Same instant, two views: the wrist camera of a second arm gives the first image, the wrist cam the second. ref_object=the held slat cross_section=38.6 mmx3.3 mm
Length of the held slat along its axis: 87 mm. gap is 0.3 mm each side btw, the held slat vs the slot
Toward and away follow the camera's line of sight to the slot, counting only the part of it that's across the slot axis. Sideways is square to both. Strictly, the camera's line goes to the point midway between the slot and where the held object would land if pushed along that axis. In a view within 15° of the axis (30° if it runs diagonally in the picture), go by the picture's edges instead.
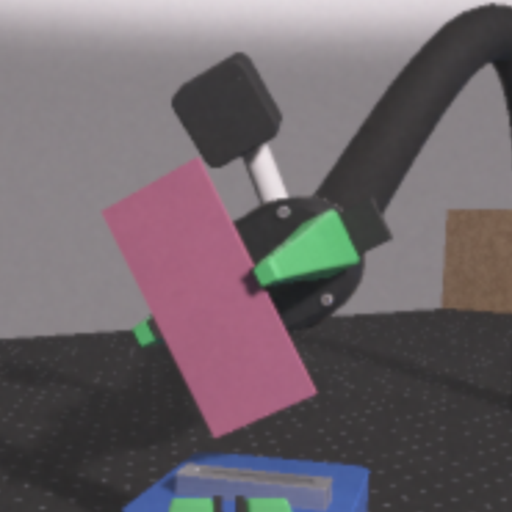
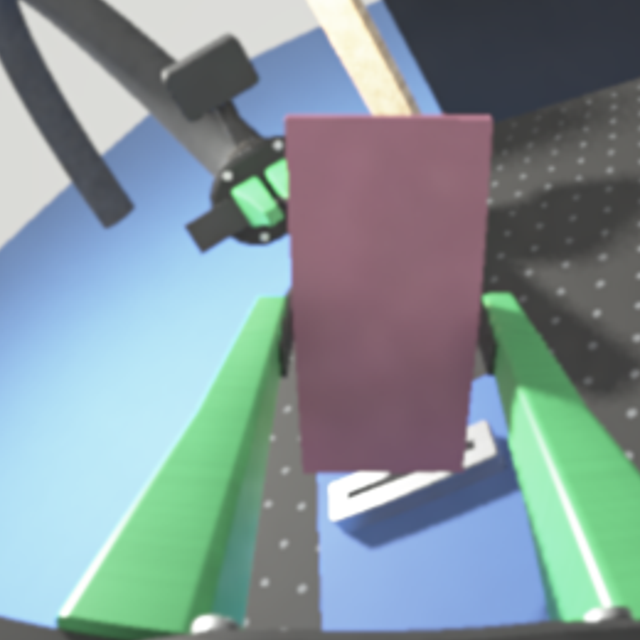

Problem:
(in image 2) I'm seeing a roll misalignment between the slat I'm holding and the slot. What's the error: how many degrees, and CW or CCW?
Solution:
3° CW
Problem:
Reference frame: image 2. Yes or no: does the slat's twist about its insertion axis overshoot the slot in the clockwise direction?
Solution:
Yes
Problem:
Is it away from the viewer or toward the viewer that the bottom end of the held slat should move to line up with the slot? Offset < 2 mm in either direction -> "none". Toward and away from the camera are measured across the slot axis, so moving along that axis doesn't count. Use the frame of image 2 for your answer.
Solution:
away
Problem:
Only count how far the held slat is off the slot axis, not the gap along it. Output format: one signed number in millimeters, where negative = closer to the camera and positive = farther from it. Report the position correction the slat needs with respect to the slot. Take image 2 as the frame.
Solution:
12
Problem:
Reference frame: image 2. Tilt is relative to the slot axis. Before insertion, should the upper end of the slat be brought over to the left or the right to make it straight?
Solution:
left
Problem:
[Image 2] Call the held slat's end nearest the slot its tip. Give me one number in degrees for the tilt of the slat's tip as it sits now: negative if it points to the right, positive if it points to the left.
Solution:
+28°
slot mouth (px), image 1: x=254, y=475
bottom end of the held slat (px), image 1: x=265, y=415
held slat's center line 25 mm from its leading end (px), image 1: x=231, y=349
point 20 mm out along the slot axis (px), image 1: x=256, y=414
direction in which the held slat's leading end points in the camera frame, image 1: [0.45, 0.89, 0.02]
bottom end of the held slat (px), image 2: x=383, y=470
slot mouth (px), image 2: x=408, y=471
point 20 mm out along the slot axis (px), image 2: x=374, y=427
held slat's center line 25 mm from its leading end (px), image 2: x=384, y=389
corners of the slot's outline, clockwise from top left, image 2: x=345, y=491, x=473, y=438, x=475, y=448, x=345, y=501
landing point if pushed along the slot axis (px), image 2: x=413, y=507
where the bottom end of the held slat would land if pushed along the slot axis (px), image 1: x=263, y=466
